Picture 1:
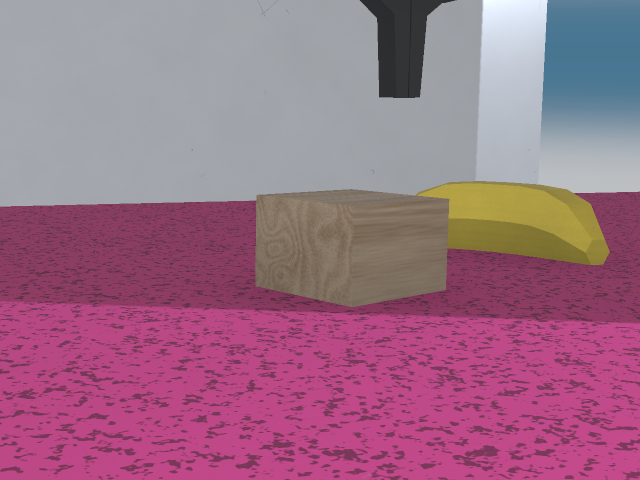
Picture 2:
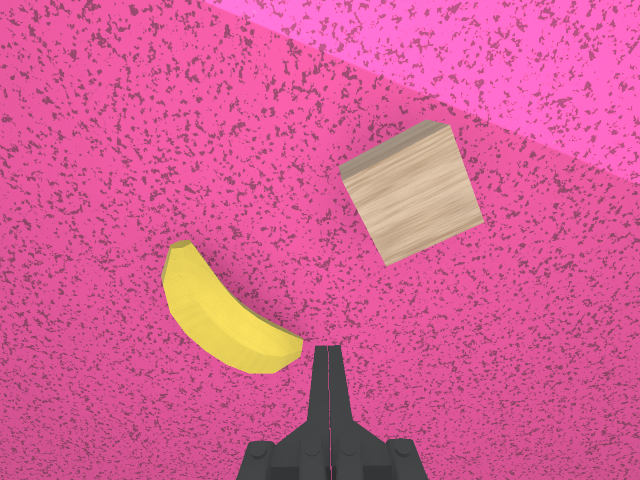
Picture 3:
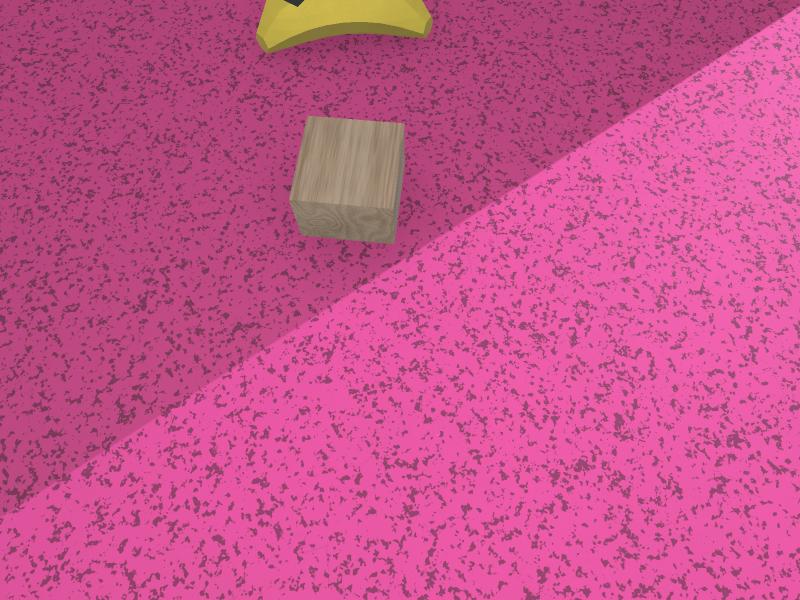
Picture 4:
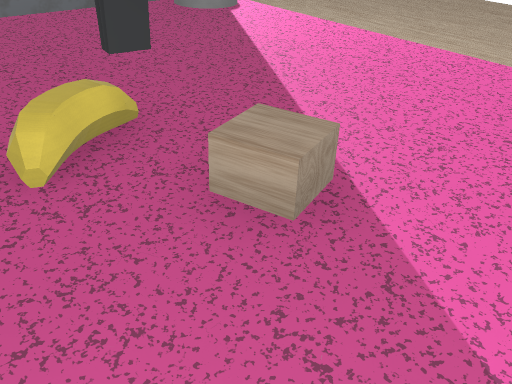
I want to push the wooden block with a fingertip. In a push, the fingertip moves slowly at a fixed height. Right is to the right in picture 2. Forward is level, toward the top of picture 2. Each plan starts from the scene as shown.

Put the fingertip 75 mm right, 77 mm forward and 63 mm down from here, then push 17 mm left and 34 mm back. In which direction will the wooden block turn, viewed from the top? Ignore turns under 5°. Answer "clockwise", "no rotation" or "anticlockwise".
clockwise

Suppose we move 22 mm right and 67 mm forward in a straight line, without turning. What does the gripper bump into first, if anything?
Nothing

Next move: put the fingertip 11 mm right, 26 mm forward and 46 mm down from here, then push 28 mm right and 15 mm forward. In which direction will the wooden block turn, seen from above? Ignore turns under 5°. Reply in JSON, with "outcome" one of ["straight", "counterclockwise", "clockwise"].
{"outcome": "counterclockwise"}

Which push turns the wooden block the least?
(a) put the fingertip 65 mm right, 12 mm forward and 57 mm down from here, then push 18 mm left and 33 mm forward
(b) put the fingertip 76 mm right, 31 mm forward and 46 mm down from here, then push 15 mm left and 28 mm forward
(a)

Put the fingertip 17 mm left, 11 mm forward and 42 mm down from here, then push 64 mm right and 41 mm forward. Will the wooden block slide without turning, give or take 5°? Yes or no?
No

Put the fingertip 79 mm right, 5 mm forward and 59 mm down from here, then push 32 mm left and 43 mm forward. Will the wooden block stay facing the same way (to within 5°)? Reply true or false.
true

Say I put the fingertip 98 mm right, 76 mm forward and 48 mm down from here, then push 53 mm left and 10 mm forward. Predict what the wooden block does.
It slides, and turns counterclockwise by about 25° (seen from above).

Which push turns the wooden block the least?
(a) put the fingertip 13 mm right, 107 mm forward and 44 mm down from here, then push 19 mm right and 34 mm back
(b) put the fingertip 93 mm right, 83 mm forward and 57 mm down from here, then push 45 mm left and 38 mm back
(a)
